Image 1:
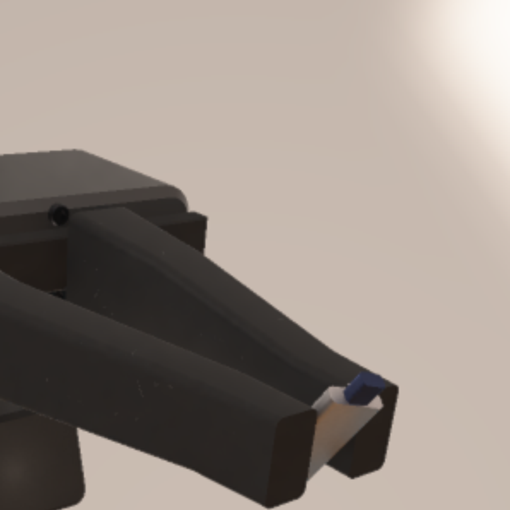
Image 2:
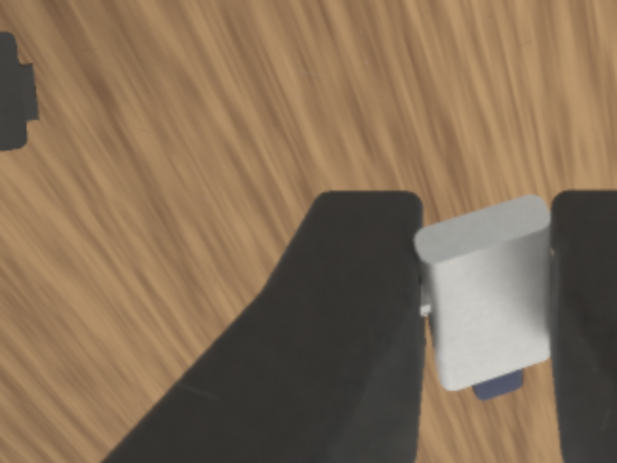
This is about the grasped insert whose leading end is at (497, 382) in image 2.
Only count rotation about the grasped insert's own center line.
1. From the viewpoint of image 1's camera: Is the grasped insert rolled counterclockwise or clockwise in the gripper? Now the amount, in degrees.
19 degrees clockwise
